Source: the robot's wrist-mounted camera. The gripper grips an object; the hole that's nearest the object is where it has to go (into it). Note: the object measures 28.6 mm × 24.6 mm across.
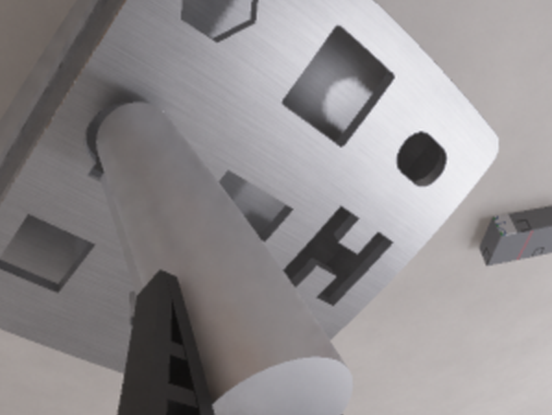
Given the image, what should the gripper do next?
Tilt the object's tail end 5 deg left and 4 deg to the far side, pivoting on its tip. Shift the object 3 mm left and 3 mm to the far side. Then push it straight in.
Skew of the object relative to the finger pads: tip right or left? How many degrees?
Left, 1 deg
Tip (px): (136, 140)
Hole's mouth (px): (125, 140)
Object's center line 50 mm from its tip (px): (180, 222)
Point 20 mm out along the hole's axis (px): (133, 171)
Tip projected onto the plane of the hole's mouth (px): (132, 129)
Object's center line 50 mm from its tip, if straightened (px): (164, 239)
